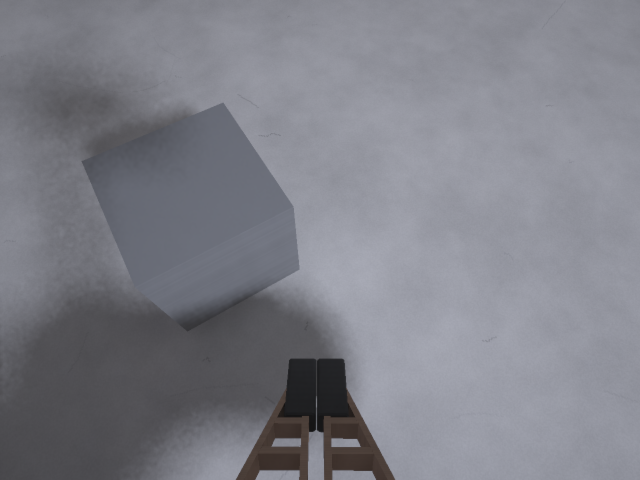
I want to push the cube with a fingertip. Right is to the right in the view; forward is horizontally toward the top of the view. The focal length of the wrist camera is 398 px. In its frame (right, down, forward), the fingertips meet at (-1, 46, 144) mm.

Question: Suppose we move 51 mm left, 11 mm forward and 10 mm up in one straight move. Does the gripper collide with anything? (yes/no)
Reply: no

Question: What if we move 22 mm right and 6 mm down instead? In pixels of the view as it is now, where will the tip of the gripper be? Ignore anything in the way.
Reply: (374, 369)

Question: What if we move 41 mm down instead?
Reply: (317, 381)

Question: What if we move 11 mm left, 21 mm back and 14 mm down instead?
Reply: (286, 430)
